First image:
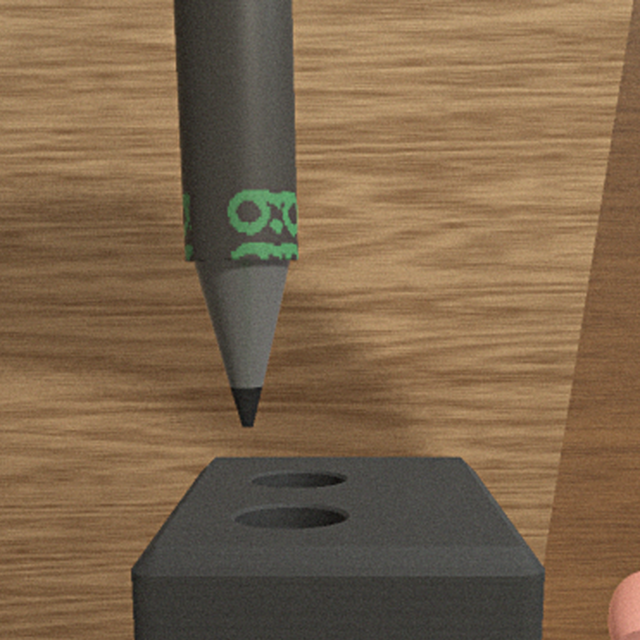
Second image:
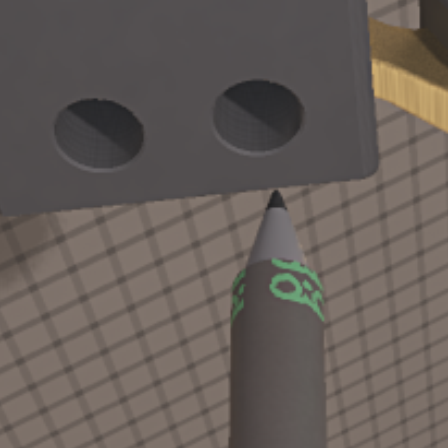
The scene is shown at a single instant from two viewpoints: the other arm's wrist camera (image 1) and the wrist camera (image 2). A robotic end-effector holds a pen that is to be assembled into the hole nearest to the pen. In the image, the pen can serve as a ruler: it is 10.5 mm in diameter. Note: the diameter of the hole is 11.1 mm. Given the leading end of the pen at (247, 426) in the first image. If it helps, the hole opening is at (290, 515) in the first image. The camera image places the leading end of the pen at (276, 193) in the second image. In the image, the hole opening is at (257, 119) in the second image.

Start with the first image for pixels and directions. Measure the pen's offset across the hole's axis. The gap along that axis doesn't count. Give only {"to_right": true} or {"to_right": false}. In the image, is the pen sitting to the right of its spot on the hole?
{"to_right": false}
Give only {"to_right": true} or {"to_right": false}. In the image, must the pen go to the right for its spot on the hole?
{"to_right": true}
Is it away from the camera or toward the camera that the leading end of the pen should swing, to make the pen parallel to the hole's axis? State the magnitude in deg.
away, 1 deg
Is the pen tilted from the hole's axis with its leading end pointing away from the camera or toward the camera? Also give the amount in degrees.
toward, 1 deg
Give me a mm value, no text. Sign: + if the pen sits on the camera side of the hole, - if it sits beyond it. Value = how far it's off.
1.4
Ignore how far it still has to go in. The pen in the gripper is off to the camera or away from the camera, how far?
To the camera, 1.4 mm.
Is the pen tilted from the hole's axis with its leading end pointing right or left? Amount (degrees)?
right, 1 deg
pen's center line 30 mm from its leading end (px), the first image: (236, 97)
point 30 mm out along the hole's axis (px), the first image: (287, 203)
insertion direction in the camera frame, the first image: [0.00, 0.98, 0.22]
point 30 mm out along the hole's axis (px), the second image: (259, 301)
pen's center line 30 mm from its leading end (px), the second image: (277, 390)
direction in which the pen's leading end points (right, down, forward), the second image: [0.00, -0.84, 0.54]
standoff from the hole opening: 9.1 mm
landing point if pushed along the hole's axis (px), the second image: (275, 142)
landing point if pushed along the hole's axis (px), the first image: (249, 519)
